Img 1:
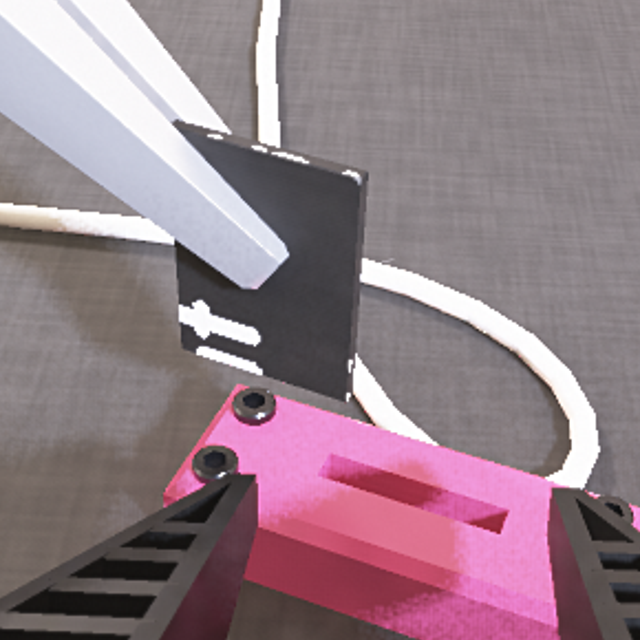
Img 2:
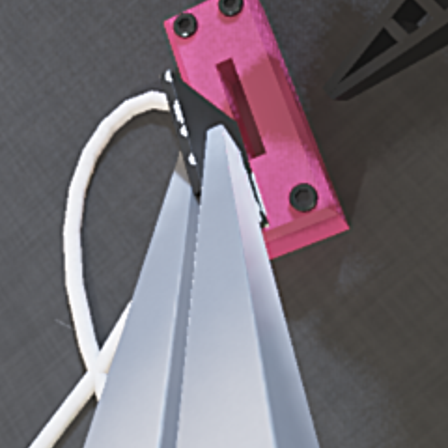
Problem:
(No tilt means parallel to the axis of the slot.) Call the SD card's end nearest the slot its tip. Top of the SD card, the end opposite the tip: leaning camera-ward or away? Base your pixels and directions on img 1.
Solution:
Away
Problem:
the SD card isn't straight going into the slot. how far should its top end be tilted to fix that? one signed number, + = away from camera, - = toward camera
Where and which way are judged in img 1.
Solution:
-6°
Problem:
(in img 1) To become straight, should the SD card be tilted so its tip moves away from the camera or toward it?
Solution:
It should be tilted so its tip moves away from the camera.
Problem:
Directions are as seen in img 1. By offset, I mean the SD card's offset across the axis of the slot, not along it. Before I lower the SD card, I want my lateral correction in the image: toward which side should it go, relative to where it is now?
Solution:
The right.
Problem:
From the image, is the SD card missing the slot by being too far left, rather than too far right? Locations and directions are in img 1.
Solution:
Yes
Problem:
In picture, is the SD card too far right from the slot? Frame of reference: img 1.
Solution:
No
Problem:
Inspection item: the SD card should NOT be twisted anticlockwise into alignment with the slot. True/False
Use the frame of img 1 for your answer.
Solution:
False
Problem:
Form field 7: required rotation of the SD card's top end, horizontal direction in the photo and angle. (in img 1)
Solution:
Left, 2°
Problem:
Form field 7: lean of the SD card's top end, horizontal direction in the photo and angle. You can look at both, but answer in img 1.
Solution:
Right, 2°
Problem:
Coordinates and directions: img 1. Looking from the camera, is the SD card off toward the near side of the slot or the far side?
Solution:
Far side
